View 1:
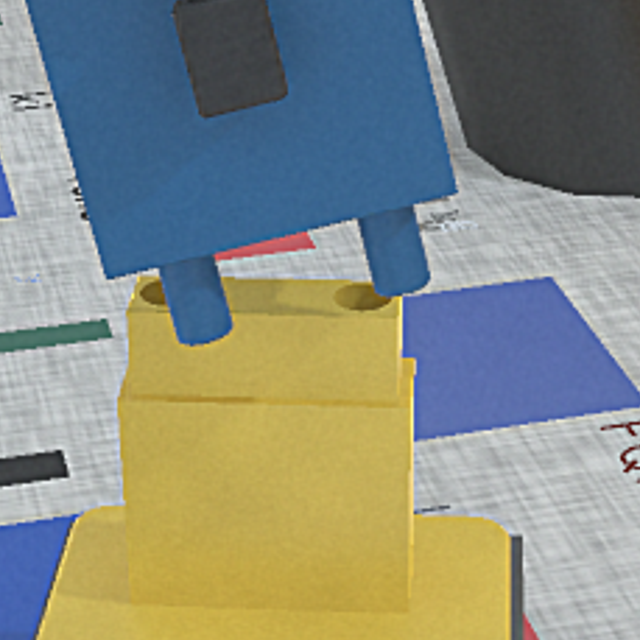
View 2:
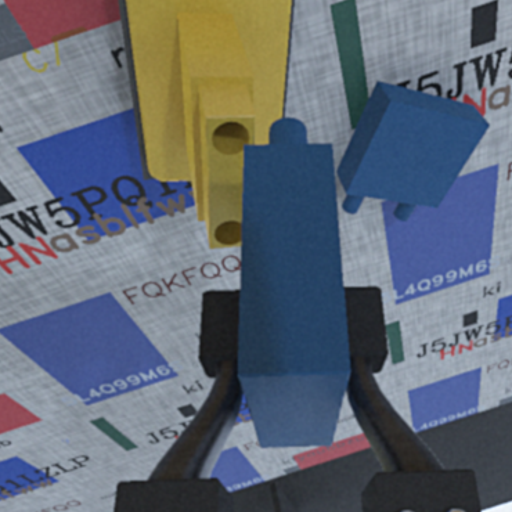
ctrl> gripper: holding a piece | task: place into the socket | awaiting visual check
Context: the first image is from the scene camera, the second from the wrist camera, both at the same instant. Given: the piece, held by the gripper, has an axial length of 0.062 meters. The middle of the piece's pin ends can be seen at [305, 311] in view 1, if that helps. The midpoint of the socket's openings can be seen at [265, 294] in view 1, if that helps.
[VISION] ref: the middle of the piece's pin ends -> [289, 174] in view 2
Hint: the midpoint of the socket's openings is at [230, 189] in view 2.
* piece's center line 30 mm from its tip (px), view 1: [255, 121]
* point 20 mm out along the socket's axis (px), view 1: [262, 179]
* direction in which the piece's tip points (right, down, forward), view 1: [0.24, 0.93, 0.29]
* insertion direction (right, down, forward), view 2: [-0.23, -0.73, 0.64]
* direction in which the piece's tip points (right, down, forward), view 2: [-0.03, -0.88, 0.47]
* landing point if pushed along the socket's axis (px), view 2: [285, 163]
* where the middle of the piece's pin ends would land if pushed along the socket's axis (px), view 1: [305, 339]
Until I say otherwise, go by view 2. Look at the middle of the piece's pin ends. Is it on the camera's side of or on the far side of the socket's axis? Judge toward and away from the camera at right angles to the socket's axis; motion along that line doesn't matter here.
camera's side
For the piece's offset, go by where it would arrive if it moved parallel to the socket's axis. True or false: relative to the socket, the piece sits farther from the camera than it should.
False
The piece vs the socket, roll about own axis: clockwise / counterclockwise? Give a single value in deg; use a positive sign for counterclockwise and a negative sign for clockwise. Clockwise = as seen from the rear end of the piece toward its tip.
7.5
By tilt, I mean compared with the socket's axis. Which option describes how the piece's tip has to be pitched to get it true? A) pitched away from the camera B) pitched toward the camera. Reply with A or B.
A
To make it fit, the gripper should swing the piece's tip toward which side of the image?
Left
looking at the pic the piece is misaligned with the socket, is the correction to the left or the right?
to the left
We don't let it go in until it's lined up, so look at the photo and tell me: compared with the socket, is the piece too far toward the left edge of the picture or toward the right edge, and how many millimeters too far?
Toward the right edge, 15.6 mm
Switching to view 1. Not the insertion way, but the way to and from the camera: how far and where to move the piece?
14.8 mm farther from the camera
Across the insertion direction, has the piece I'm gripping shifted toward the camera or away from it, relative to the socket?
It has shifted toward the camera.
